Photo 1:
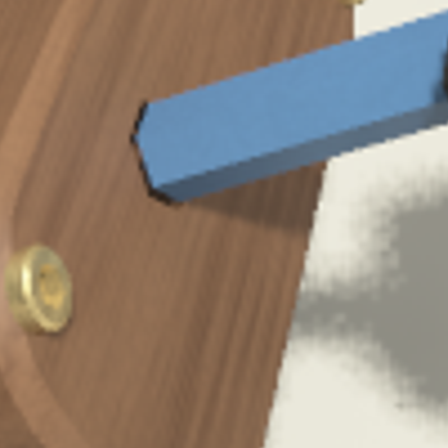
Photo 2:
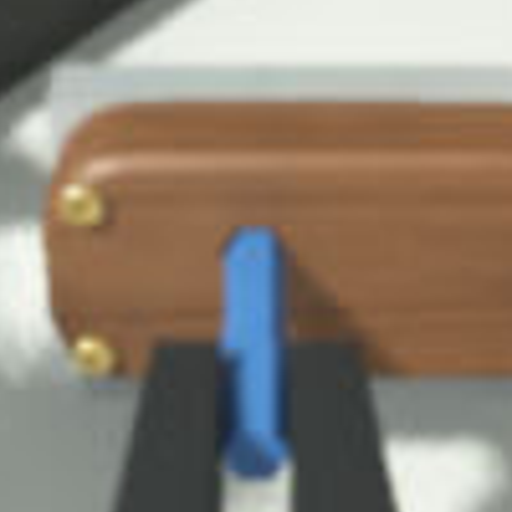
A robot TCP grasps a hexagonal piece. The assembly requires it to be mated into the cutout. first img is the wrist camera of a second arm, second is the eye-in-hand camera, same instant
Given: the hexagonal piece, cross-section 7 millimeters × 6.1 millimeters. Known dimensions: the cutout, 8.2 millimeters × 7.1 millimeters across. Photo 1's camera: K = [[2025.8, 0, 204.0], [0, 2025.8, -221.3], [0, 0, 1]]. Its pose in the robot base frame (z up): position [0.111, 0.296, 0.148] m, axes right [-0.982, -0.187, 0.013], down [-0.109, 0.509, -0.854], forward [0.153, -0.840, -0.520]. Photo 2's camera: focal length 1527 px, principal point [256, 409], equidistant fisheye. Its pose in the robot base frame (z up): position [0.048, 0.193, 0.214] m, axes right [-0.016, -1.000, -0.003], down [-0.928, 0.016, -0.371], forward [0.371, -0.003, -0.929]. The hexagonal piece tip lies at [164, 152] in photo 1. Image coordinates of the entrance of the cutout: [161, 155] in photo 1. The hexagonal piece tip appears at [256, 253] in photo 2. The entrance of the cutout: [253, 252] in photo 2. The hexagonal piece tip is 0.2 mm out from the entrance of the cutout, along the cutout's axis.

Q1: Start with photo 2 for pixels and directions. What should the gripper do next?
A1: It's lined up and straight, so guide it straight in.
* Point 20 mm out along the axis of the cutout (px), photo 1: [420, 77]
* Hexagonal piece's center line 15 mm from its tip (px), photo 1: [355, 94]
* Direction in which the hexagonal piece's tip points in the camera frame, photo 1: [-0.85, 0.33, 0.41]
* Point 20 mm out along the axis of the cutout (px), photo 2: [253, 351]
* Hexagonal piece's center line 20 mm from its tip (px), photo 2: [256, 351]
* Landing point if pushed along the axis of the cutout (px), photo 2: [256, 252]
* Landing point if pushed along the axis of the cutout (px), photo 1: [162, 153]
